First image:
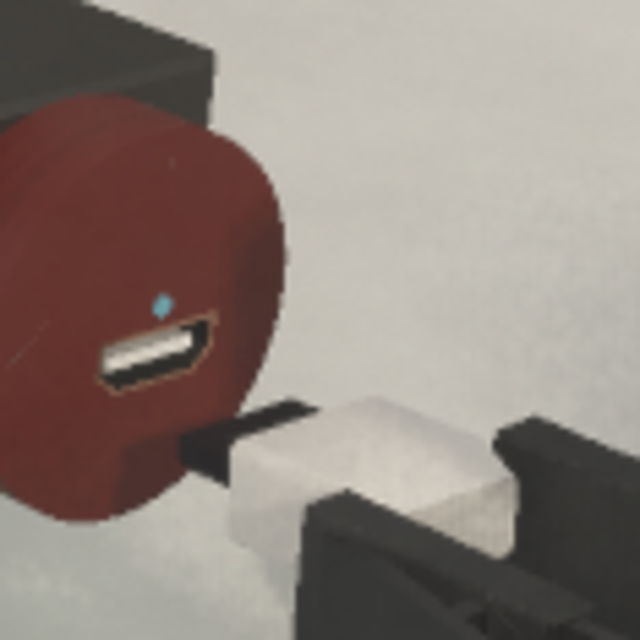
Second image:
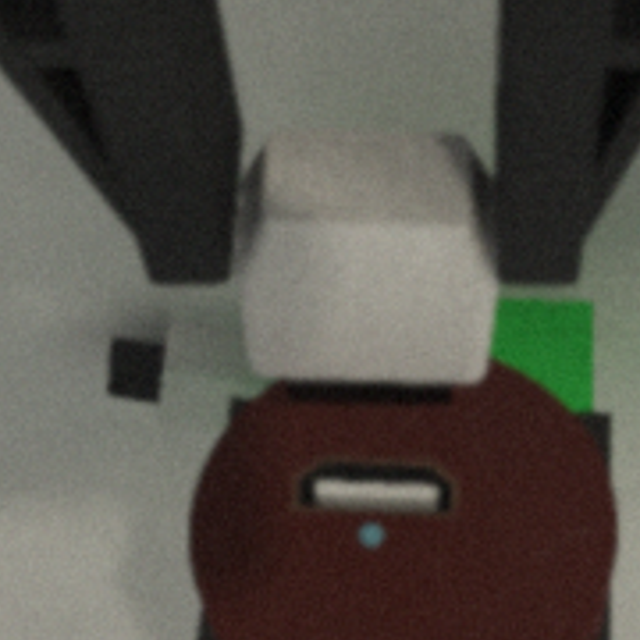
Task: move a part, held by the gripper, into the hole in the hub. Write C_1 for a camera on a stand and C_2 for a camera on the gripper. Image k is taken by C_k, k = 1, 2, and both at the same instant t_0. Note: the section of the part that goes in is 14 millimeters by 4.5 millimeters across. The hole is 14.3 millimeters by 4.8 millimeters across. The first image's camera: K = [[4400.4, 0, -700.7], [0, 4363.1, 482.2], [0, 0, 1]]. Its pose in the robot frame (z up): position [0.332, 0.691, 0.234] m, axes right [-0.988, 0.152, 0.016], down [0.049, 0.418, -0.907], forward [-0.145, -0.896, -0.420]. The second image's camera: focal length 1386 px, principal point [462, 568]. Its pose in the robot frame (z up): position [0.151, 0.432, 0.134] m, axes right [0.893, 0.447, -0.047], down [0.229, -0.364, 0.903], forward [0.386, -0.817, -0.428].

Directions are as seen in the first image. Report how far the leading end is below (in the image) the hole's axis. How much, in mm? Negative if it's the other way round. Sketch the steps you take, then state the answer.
Leading end at [232, 437], hole at [155, 355]
Gap along the axis ≈ 10.4 mm
Pushed straight in, it lands at [152, 399]
Its miss has a component of 41.4 px down in the image
Scale that way ≈ 10.57 px/mm
Offset = 41.4 / 10.57 = 3.9 mm
=> 3.9

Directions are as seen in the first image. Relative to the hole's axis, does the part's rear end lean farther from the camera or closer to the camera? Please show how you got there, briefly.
If it were straight, the part would be seen about 53° from end-on
It's seen about 48° from end-on
Its rear end leans 53 - 48 = 5° closer to the camera, so its leading end points farther from the camera
=> closer

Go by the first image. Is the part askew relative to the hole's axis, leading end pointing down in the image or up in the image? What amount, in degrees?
down, 1°

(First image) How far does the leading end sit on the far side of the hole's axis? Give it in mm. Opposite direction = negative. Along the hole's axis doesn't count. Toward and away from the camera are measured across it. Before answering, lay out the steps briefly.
The first image: leading end at [232, 437], hole at [155, 355]
The second image: leading end at [370, 382], hole at [375, 486]
Let g be the gap along the axis, d the offset away from the first image's camera, and s the offset downward in the first image
s ≈ 3.9 mm
In the first image it looks 9.7 mm out along the axis: 0.78 g + 0.62 d = 9.7
In the second image it looks 0.6 mm across the axis (right is positive): -0.77 d + 0.64 s = 0.6
Solving: g = 10.5 mm, d = 2.5 mm
=> 2.5
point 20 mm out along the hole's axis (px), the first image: [314, 427]
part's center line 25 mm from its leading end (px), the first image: [429, 521]
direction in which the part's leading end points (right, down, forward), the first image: [-0.53, -0.31, 0.79]
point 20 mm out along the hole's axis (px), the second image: [361, 365]
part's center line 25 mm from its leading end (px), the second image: [369, 207]
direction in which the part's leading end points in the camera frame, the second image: [-0.06, 0.37, 0.93]
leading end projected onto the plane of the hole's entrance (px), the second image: [377, 443]

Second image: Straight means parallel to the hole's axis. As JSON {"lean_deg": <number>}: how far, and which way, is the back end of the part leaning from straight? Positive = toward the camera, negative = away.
{"lean_deg": 4}

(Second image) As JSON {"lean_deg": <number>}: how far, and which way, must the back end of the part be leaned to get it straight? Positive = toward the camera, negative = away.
{"lean_deg": -4}

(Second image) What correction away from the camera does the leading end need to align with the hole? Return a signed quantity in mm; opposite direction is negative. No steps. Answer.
-4.6

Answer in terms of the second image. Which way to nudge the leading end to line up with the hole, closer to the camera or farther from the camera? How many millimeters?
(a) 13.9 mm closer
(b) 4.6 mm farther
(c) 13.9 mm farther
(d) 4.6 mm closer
d

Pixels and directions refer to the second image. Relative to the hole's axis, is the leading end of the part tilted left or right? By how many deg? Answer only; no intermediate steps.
left, 3°

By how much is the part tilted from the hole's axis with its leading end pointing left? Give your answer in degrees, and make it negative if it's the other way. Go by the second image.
3
